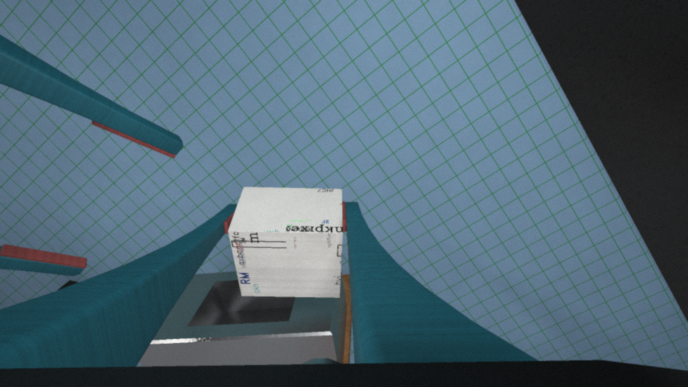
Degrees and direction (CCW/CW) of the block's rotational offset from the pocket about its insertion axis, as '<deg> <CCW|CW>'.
3 CCW
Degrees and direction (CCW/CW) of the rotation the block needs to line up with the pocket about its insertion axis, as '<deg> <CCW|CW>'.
3 CW
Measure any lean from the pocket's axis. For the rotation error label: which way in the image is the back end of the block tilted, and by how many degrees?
Right, 4°
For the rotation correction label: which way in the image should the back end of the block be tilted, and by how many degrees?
Left, 4°
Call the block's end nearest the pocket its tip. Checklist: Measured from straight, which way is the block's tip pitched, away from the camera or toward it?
The tip is pitched 17° away from the camera.
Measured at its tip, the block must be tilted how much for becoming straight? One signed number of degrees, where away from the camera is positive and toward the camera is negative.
-17°
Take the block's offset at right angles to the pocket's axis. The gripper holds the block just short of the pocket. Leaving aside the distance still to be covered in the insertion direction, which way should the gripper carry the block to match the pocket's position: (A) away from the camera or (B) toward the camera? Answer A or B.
A
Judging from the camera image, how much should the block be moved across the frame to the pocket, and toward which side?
22.1 mm toward the left
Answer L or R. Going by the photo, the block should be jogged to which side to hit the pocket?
L
